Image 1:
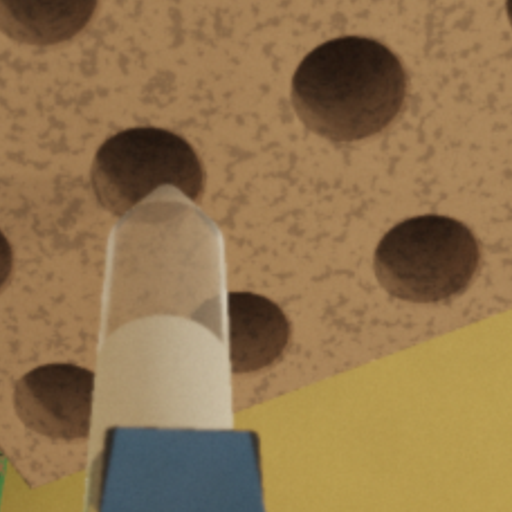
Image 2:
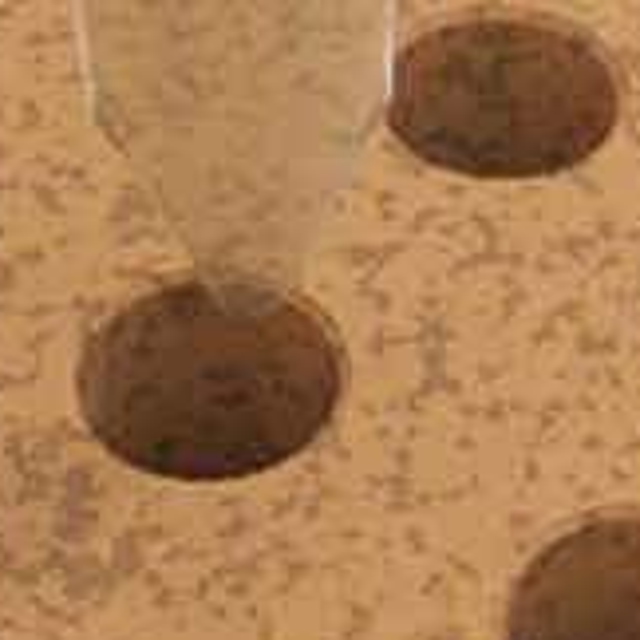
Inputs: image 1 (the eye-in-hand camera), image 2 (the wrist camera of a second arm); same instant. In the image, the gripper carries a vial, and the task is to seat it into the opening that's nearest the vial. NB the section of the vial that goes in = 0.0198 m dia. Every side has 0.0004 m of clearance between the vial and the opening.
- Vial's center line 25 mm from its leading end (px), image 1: [165, 274]
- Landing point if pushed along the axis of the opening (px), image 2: [253, 355]
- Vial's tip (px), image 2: [250, 294]
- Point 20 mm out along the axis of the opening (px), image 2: [187, 148]
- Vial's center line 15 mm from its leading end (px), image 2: [241, 118]
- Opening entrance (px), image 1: [146, 178]
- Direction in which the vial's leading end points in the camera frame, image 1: [-0.03, -0.59, 0.81]
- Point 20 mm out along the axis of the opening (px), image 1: [143, 237]
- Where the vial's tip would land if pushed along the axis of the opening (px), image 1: [167, 179]
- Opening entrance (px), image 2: [207, 371]
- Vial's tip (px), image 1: [167, 196]
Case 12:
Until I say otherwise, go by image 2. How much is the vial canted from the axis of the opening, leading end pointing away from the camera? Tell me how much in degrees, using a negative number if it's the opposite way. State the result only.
0
